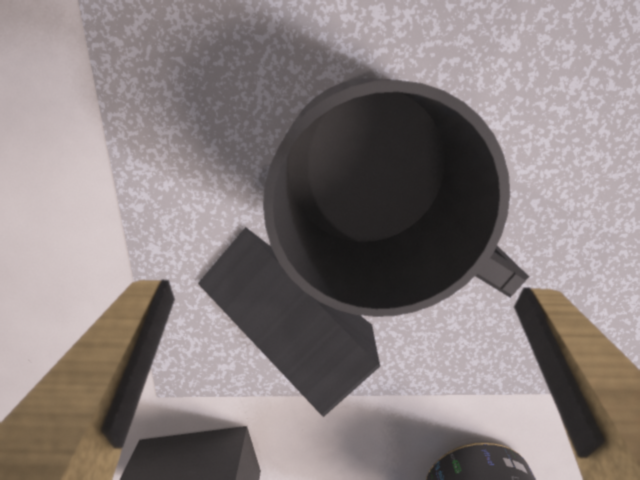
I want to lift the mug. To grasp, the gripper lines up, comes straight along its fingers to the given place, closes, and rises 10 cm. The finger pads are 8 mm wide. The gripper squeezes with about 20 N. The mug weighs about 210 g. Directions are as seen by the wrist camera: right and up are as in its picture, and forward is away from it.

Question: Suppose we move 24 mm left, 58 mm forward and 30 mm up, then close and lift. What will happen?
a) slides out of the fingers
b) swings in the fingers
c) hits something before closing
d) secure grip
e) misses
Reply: d
